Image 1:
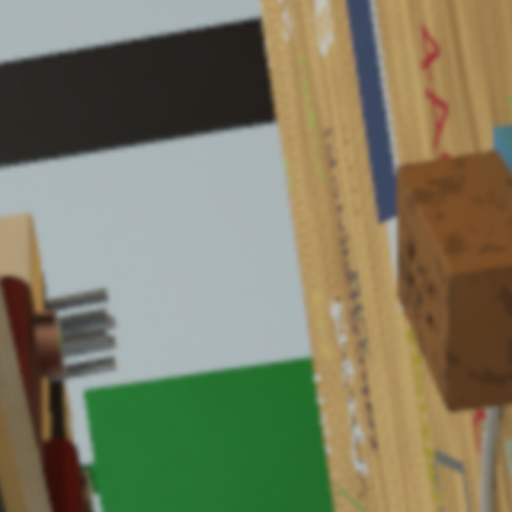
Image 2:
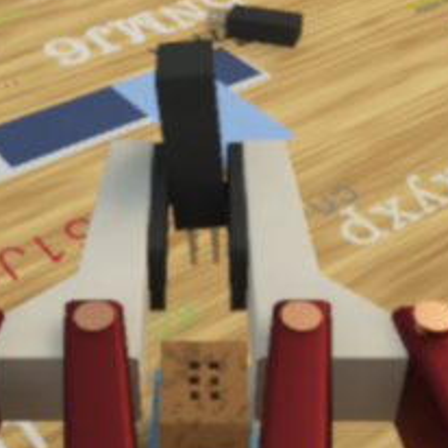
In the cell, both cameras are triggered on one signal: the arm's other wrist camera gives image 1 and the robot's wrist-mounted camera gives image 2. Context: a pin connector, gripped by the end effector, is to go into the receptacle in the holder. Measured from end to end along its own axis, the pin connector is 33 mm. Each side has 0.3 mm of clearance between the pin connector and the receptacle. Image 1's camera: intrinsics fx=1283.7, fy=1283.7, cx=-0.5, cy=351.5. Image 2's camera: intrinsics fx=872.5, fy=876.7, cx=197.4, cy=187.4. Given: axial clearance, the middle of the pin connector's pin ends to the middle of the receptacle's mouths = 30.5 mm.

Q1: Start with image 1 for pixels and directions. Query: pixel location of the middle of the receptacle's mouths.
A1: (420, 286)
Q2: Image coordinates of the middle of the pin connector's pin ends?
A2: (111, 328)
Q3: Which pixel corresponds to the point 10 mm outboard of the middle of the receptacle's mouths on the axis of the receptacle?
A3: (317, 301)
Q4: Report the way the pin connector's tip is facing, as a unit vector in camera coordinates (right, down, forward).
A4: [0.96, -0.18, -0.22]
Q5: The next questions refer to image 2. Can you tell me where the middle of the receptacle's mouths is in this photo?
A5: (204, 380)
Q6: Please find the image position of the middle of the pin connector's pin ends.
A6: (205, 248)
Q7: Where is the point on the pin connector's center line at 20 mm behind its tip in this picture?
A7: (193, 139)
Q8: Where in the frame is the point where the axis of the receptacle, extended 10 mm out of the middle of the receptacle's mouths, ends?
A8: (204, 341)
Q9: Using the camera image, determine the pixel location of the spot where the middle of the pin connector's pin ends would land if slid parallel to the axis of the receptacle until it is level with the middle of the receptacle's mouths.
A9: (204, 377)
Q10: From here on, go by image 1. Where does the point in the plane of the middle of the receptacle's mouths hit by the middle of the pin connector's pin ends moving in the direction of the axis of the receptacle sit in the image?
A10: (418, 282)
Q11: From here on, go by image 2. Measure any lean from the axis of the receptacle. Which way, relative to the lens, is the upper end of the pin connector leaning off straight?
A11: Away from the lens
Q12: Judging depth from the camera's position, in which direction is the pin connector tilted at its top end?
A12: Away from the camera's position
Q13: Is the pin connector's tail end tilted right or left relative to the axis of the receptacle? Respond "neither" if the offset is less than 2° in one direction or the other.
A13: Left
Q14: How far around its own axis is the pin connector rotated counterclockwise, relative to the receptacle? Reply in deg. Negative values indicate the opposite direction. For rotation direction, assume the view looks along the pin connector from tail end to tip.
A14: 0
